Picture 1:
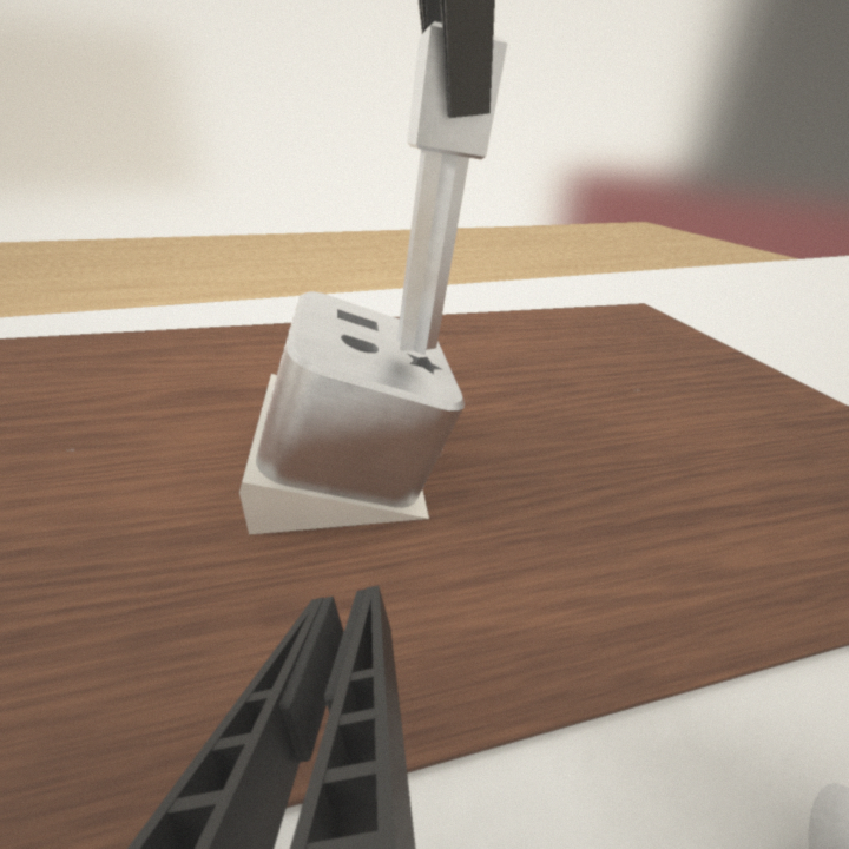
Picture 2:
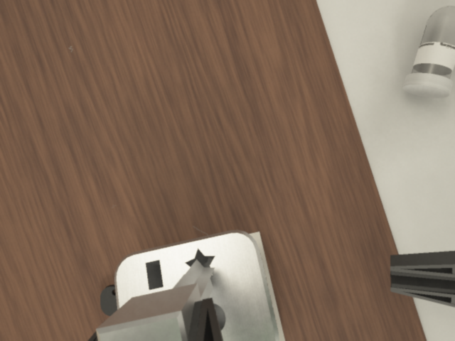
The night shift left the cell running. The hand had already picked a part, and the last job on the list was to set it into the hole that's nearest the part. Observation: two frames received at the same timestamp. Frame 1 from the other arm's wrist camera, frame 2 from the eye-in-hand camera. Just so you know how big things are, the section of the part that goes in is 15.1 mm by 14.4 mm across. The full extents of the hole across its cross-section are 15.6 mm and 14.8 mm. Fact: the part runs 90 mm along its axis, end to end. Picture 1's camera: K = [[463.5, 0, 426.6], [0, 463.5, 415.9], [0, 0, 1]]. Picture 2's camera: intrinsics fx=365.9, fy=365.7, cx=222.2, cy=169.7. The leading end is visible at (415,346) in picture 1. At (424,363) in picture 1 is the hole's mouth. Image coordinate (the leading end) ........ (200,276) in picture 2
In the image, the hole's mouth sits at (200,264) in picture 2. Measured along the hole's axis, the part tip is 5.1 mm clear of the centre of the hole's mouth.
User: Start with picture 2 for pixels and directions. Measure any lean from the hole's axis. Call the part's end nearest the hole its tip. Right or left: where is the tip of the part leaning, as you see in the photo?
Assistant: left

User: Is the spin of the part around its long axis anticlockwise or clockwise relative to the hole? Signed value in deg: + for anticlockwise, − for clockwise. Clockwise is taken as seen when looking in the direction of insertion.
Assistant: 0
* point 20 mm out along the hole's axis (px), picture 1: (445,314)
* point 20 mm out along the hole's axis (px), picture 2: (192,262)

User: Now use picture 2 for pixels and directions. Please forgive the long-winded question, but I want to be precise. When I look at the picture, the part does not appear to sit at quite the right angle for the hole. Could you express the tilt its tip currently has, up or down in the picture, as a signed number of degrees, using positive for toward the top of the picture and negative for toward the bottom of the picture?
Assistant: +14°
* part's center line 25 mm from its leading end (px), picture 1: (425,278)
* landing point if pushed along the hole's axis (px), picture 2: (202,276)
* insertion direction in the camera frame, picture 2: [0.12, 0.30, 0.95]

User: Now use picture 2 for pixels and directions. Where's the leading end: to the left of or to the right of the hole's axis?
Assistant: right

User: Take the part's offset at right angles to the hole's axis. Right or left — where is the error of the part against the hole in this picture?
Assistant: Right
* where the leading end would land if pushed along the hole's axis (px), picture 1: (410,358)
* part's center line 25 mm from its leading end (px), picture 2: (192,290)

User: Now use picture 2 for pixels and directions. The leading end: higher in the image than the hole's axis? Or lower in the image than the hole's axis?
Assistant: lower

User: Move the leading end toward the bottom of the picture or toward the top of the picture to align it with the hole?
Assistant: up

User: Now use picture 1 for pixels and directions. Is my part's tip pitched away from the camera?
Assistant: Yes.

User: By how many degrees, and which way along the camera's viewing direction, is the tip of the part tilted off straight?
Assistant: 4° away from the camera

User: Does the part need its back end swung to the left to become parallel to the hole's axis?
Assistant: no

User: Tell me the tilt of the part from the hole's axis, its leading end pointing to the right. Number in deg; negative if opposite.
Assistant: 13
